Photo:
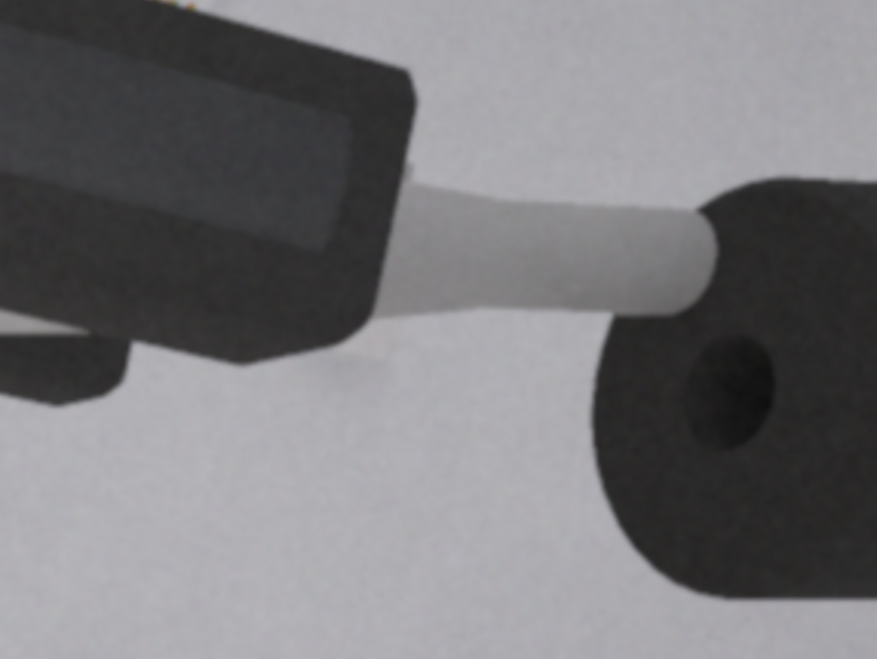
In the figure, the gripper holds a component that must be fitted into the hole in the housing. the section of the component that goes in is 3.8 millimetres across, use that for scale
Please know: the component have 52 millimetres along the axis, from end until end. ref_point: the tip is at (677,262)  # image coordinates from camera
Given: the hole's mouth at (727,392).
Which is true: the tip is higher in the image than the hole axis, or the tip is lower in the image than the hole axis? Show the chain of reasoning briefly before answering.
Tip at (677,262), hole at (727,392)
Gap along the axis ≈ 0.1 mm
Pushed straight in, it lands at (679,262)
Its miss has a component of 129.7 px up in the image
Scale that way ≈ 28.97 px/mm
Offset = 129.7 / 28.97 = 4.5 mm
Answer: higher
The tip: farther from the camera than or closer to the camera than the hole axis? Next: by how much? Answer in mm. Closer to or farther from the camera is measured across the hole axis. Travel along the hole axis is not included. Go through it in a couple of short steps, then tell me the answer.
Tip at (677,262), hole at (727,392)
Gap along the axis ≈ 0.1 mm
Pushed straight in, it lands at (679,262)
Its miss has a component of 69.8 px farther from the camera
Scale that way ≈ 21.25 px/mm
Offset = 69.8 / 21.25 = 3.3 mm
Answer: 3.3 mm farther
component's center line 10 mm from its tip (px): (425,251)
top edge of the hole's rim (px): (738,333)
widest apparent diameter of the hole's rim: 119 px
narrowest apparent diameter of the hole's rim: 89 px
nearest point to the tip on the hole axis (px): (725,392)
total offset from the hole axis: 5.6 mm
